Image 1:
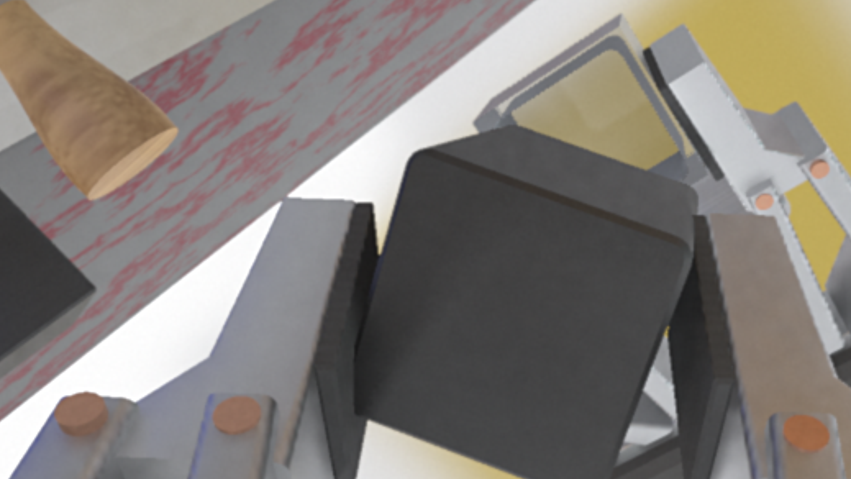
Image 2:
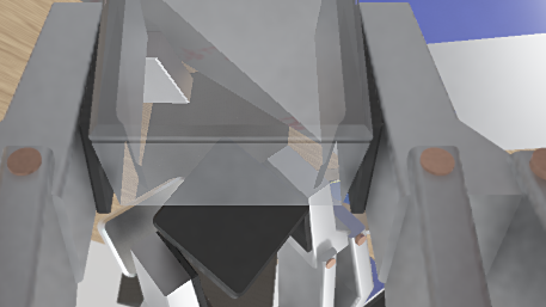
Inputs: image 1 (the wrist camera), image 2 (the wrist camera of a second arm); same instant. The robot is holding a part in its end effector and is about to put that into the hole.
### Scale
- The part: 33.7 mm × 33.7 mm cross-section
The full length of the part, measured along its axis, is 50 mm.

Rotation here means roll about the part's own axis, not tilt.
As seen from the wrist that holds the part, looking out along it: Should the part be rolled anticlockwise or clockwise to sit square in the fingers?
anticlockwise
